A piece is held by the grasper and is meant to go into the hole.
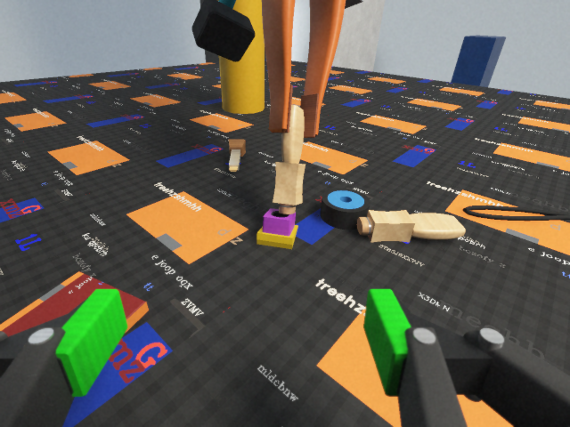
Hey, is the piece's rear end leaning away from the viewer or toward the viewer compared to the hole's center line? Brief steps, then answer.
If it were straight, the piece would be seen about 74° from end-on
It's seen about 81° from end-on
Its rear end leans 81 - 74 = 7° away from the viewer, so its leading end points toward the viewer
Answer: Away
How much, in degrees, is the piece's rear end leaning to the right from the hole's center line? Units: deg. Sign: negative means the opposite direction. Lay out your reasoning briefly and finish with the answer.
Leading end at (286, 212)
50 mm back along its center line: (292, 140)
If it were straight, that would be at (293, 140)
The difference has a component of 0.8 px to the left
At about 1.49 px/mm, that's 0.8 / 1.49 = 0.5 mm
Its rear end leans asin(0.5 / 50) = 1° that way, so its leading end points to the right
Answer: -1
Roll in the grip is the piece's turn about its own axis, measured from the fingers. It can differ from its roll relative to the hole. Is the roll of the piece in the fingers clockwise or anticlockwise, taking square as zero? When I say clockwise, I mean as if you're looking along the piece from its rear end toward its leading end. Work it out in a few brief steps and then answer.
Across its leading end, its midline runs from (280, 211) to (293, 213)
Square in the fingers, that would run from (282, 211) to (291, 213)
So it's rolled about 29° anticlockwise
Answer: Anticlockwise
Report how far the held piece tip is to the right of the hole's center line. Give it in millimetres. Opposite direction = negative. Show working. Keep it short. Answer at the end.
Leading end at (286, 212), hole at (280, 214)
Gap along the axis ≈ 1.0 mm
Pushed straight in, it lands at (286, 213)
Its miss has a component of 6.6 px to the right
Scale that way ≈ 1.42 px/mm
Offset = 6.6 / 1.42 = 4.6 mm
Answer: 4.6
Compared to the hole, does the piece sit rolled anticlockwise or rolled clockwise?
Clockwise
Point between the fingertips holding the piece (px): (293, 135)
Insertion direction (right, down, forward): [-0.09, 0.96, 0.27]
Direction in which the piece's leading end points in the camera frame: [-0.08, 0.99, 0.15]
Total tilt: 7°
